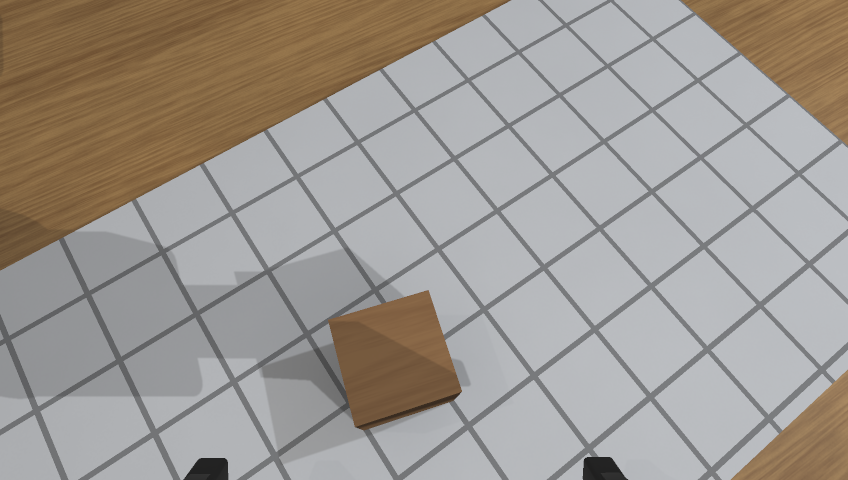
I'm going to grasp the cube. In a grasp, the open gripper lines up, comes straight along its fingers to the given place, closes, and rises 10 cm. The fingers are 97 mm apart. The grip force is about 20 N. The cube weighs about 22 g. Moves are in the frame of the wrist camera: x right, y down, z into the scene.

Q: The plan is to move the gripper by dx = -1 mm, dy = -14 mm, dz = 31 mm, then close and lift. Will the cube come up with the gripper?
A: Yes

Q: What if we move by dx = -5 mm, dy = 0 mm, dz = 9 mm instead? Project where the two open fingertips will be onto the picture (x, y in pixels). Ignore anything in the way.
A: [222, 455] and [555, 454]

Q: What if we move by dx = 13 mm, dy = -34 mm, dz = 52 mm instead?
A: [316, 314] and [574, 316]

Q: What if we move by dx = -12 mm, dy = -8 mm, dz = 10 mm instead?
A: [200, 425] and [531, 425]

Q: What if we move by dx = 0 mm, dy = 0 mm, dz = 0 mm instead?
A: [228, 468] and [582, 467]
